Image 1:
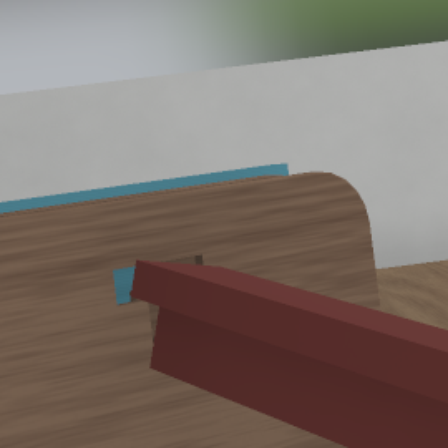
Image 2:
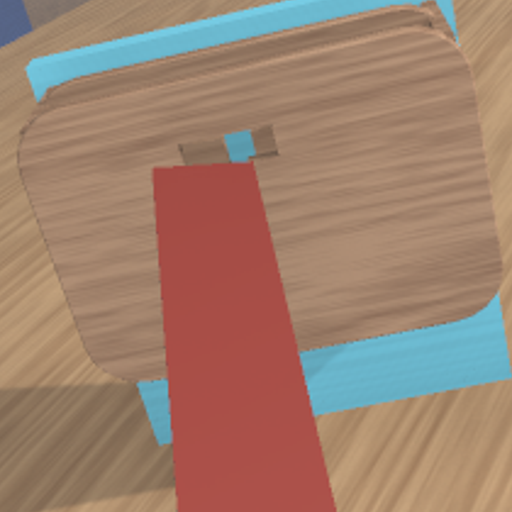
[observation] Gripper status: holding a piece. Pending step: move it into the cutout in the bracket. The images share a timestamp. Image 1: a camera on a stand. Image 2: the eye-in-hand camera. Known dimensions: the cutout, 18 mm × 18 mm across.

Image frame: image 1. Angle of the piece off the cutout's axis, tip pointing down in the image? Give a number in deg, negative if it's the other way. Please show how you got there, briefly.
Tip at (167,314)
50 mm back along its center line: (368,382)
If it were straight, that would be at (333,331)
The difference has a component of 48.3 px down in the image
At about 7.3 px/mm, that's 48.3 / 7.3 = 6.6 mm
Its back end leans asin(6.6 / 50) = 8° that way, so its tip points up in the image
So: -8
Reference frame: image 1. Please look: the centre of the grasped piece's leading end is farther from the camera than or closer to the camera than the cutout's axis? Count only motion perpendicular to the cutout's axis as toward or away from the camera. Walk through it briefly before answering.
Image 1: tip at (167,314), cutout at (164,312)
Image 2: tip at (203,203), cutout at (236,178)
Let g be the gap along the axis, d the offset away from image 1's camera, and s the offset downward in image 1
s ≈ 0.2 mm
In image 1 it looks 0.5 mm out along the axis: 0.46 g + 0.89 d = 0.5
In image 2 it looks -5.4 mm across the axis (right is positive): 1.0 d + 0.08 s = -5.4
Solving: g = 11.6 mm, d = -5.4 mm
So: closer
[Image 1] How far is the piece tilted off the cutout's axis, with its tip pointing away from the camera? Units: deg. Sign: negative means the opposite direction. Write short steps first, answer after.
If it were straight, the piece would be seen about 28° from end-on
It's seen about 37° from end-on
Its back end leans 37 - 28 = 9° farther from the camera, so its tip points closer to the camera
So: -9
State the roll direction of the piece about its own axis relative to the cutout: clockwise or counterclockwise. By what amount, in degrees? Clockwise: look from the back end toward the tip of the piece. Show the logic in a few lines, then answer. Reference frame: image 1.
Across its tip, its midline runs from (160,359) to (174,269)
Matched to the cutout, that would run from (168,358) to (165,269)
So it's rolled about 13° clockwise
So: clockwise, 13°
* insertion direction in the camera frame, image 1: [-0.51, 0.11, 0.85]
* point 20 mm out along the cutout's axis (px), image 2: (231,223)
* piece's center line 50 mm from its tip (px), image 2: (232,393)
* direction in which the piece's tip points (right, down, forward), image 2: [-0.14, -0.55, 0.82]
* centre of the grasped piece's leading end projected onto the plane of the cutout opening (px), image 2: (207,178)
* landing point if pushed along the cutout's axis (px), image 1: (137,311)
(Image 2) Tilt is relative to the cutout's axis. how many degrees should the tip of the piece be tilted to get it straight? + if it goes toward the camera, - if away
-7°
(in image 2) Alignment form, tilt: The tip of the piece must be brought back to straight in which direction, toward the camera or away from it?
The tip must be brought back 7° away from the camera.
